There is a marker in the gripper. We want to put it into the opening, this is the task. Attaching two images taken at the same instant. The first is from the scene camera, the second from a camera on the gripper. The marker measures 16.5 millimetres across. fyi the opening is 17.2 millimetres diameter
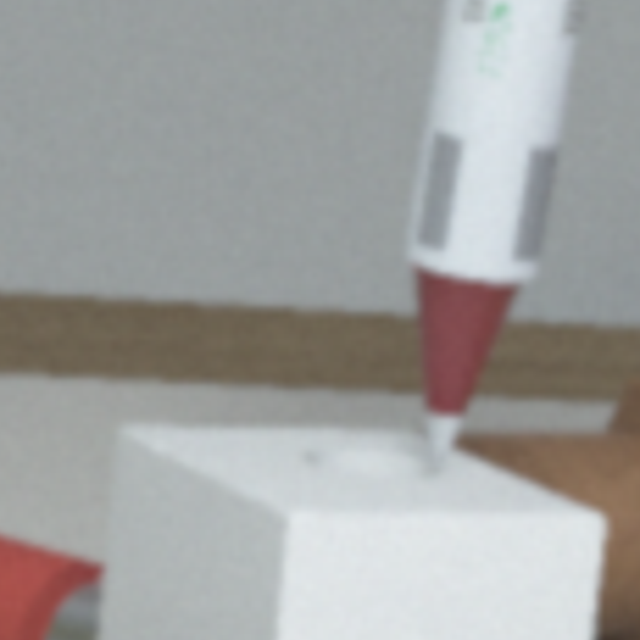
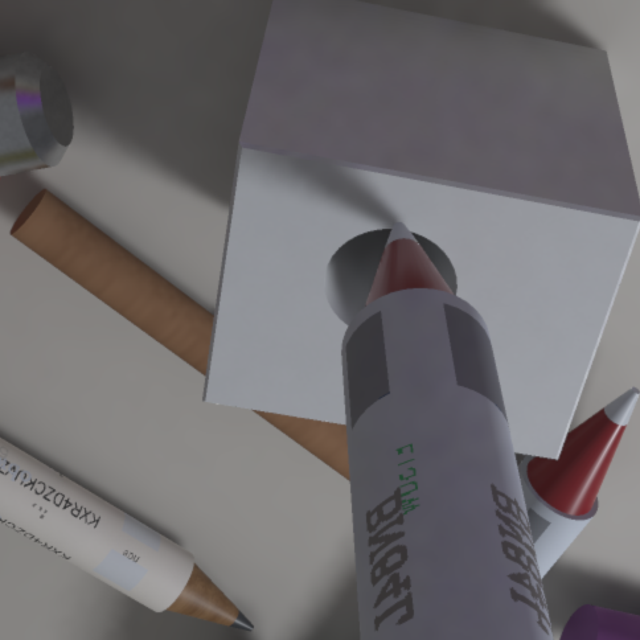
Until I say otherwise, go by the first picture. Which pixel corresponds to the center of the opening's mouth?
(373, 463)
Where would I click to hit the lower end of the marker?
(436, 461)
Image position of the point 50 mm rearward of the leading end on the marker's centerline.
(502, 63)
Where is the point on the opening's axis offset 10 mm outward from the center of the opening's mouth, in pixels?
(381, 383)
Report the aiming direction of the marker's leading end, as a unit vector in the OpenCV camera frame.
[-0.16, 0.95, 0.27]
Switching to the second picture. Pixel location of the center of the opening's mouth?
(390, 285)
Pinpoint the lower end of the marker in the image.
(399, 227)
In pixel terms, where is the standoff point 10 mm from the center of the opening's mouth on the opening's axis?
(388, 331)
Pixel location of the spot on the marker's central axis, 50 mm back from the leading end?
(437, 504)
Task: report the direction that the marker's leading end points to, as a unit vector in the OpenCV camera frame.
[-0.09, -0.61, 0.79]
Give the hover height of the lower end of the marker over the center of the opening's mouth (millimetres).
0.2 mm
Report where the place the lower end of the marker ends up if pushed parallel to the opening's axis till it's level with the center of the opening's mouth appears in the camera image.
(399, 226)
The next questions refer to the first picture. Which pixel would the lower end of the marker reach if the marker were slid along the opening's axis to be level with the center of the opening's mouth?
(436, 463)
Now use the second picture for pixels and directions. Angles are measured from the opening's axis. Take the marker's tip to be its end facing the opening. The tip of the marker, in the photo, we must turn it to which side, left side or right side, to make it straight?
right
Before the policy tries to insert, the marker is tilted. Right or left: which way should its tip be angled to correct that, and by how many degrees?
Right, 6 degrees
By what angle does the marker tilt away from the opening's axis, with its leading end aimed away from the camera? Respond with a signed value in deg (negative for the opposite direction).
0
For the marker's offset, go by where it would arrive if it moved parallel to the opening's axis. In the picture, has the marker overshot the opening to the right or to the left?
It has overshot to the right.
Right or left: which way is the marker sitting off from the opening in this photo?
right
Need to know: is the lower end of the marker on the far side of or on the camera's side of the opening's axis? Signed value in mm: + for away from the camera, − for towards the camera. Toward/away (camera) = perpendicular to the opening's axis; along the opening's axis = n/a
-8.9
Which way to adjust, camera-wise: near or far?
Far.
